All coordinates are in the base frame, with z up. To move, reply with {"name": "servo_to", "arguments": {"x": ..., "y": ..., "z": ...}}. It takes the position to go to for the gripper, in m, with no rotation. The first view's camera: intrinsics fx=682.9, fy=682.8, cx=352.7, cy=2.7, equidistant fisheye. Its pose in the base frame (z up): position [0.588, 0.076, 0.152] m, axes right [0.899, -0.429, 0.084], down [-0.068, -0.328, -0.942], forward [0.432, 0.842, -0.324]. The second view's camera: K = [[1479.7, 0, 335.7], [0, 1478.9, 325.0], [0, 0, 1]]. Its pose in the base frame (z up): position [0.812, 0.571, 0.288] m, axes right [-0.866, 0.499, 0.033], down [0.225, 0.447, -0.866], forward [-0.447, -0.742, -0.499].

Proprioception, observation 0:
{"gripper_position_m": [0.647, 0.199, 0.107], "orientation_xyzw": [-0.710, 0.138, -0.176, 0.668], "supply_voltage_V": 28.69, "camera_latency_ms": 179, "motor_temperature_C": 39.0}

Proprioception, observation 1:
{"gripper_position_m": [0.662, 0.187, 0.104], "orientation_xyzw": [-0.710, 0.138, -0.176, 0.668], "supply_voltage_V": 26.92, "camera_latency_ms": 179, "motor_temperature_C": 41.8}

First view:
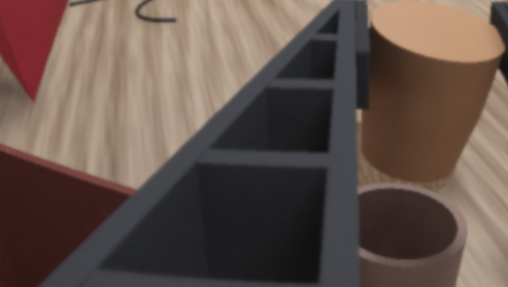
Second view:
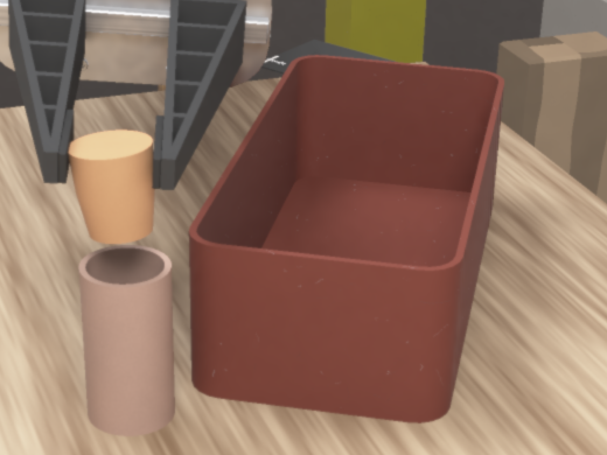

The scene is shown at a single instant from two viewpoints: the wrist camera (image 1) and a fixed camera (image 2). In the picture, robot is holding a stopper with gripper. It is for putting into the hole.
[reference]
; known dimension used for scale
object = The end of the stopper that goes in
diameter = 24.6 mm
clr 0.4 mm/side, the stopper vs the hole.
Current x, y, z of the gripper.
[0.662, 0.187, 0.104]
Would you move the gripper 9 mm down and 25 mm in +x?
{"name": "servo_to", "arguments": {"x": 0.687, "y": 0.187, "z": 0.095}}
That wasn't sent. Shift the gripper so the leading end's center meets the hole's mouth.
{"name": "servo_to", "arguments": {"x": 0.660, "y": 0.183, "z": 0.089}}
